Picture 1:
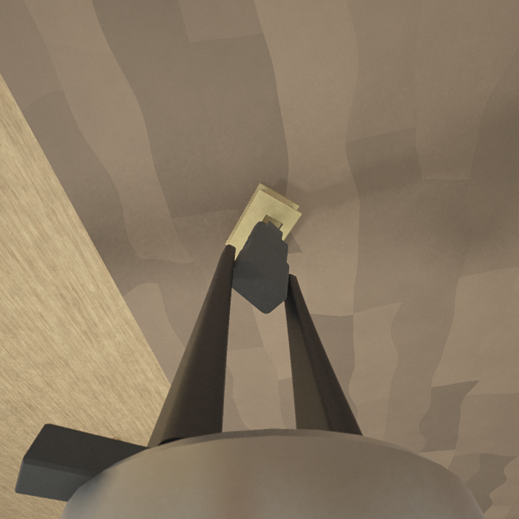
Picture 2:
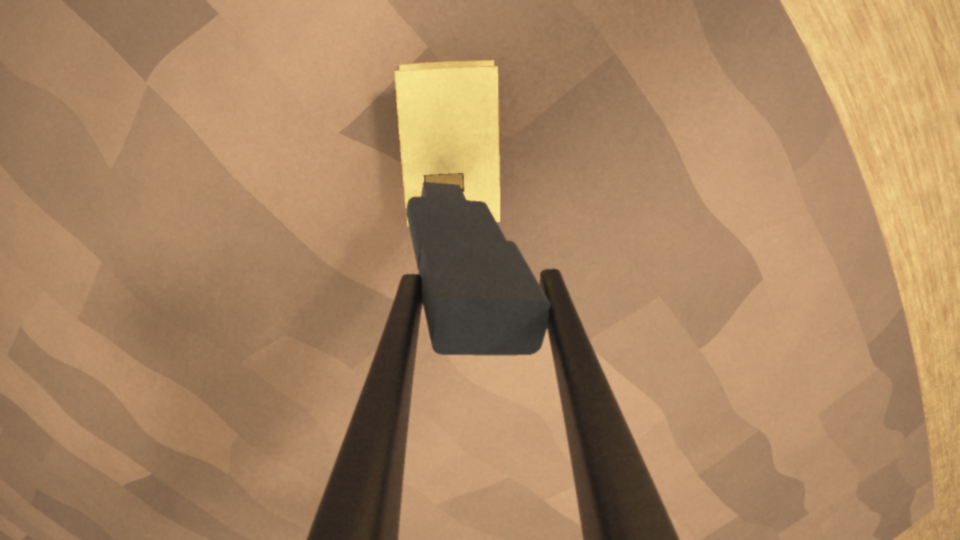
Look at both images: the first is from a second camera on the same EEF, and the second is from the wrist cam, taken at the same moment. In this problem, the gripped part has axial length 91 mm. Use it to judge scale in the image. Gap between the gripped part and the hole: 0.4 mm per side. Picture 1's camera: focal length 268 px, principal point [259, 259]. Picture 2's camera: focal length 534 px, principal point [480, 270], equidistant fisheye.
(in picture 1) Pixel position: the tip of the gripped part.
[273, 229]
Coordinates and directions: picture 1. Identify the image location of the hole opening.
[272, 223]
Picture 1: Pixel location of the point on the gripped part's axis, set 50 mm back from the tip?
[266, 254]
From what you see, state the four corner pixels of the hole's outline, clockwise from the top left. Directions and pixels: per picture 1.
[266, 215], [282, 224], [277, 231], [261, 222]
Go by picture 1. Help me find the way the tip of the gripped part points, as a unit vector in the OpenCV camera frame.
[0.14, -0.41, 0.90]
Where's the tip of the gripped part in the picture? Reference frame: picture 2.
[439, 190]
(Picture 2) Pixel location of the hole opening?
[444, 183]
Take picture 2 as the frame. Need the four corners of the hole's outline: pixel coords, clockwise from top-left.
[424, 176], [462, 174], [463, 190], [426, 192]
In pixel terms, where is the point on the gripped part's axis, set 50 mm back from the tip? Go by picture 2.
[462, 249]
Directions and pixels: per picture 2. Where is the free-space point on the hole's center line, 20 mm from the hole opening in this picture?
[443, 201]
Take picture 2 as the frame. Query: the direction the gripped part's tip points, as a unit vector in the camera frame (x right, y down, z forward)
[-0.20, -0.49, 0.85]
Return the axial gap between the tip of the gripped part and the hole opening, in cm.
0.91 cm
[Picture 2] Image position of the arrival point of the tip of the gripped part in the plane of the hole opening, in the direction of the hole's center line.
[440, 182]
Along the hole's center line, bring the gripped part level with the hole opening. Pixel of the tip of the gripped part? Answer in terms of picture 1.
[273, 224]
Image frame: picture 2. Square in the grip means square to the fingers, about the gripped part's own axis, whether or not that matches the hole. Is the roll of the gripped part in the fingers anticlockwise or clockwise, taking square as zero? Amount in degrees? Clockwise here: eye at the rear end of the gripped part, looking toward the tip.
clockwise, 11.6°
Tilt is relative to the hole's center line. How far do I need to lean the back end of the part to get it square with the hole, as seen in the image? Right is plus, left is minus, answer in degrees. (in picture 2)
-8.9°
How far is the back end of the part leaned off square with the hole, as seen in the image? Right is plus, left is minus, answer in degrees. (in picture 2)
8.9°
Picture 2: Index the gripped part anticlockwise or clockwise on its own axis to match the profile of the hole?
anticlockwise
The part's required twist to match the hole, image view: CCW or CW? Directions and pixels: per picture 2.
CCW
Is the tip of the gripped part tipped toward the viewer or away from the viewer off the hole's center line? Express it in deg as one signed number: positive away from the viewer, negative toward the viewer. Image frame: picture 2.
-0.3
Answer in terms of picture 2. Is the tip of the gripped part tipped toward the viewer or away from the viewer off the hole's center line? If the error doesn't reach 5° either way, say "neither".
neither
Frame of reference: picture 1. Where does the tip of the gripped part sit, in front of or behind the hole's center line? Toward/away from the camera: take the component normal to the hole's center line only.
behind
